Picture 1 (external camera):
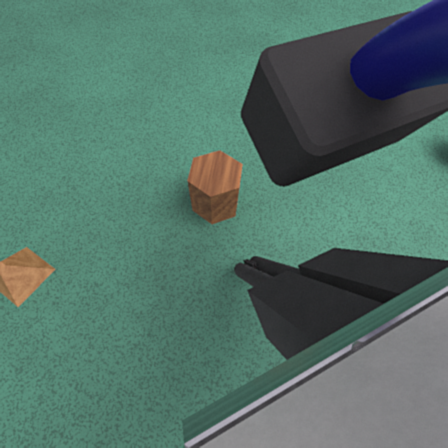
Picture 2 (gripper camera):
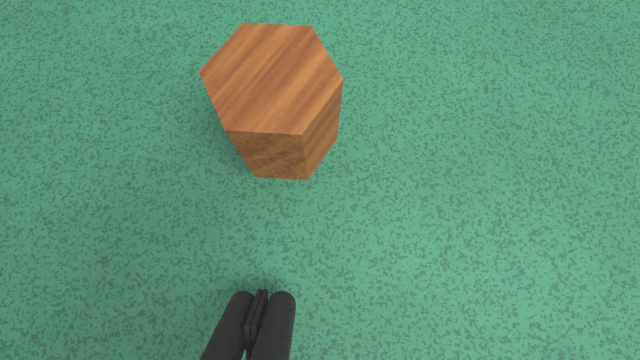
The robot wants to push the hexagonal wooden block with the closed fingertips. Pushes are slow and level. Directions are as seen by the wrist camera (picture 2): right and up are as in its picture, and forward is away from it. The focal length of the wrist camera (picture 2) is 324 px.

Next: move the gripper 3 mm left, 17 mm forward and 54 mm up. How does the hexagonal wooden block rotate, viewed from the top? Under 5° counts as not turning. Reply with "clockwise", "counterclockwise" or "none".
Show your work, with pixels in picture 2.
The push goes from (263, 303) to (262, 136).
In picture 2, it goes mostly up.
The center of mass is at (279, 111). Projected to the push's height, it's at (283, 125).
The push's line passes left of the center of mass.
Pushing up, left of the center of mass, turns it clockwise.
Answer: clockwise

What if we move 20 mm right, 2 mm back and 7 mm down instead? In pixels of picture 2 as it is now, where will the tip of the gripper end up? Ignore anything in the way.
(329, 330)
